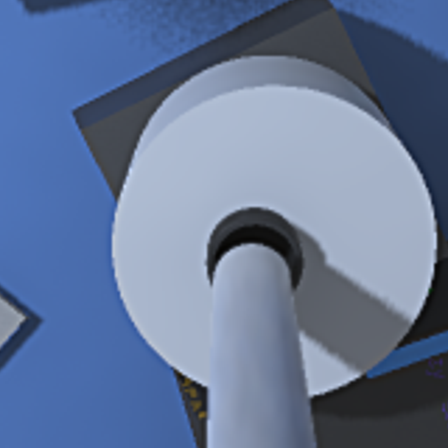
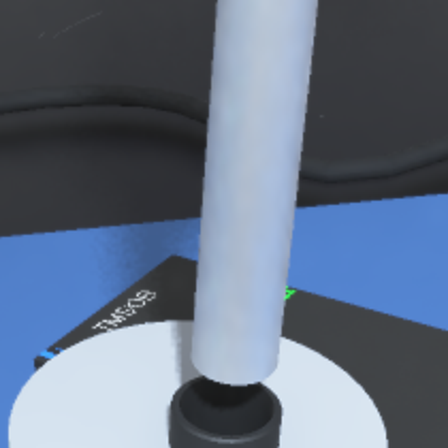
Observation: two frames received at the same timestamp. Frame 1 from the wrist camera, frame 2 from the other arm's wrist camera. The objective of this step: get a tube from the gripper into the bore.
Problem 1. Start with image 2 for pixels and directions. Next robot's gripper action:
It's lined up and straight, so slide it straight in.

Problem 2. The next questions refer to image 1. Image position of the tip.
(251, 281)

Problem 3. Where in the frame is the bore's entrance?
(255, 264)

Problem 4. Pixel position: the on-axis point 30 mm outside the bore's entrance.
(258, 323)

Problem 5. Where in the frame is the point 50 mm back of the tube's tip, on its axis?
(258, 400)

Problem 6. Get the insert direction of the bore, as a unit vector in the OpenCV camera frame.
[-0.03, -0.14, 0.99]

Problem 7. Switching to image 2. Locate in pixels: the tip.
(234, 358)

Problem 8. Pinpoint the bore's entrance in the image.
(227, 405)

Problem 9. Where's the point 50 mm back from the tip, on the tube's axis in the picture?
(262, 51)

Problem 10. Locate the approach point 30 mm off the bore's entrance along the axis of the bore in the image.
(242, 238)

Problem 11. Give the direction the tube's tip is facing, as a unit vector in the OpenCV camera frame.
[-0.16, 0.79, 0.60]

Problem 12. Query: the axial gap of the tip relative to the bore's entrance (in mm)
9.3 mm

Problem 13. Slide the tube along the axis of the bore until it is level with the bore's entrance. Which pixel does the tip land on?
(230, 407)

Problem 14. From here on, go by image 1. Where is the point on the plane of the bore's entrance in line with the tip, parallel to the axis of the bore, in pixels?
(251, 265)

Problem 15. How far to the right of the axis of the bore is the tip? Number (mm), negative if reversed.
-0.7
